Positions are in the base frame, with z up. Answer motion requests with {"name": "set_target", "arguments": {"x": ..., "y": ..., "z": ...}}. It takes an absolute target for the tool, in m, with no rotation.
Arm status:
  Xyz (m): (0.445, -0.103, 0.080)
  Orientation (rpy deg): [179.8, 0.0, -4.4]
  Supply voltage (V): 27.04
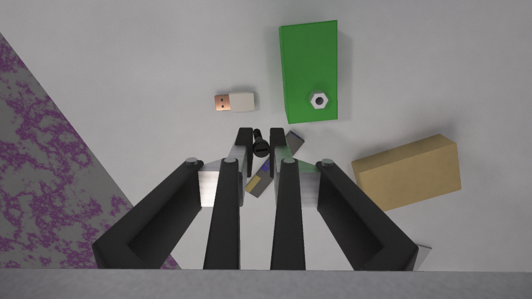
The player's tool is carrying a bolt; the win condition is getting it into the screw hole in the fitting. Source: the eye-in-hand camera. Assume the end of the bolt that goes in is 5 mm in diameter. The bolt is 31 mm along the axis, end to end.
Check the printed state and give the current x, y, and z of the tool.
(0.445, -0.103, 0.080)
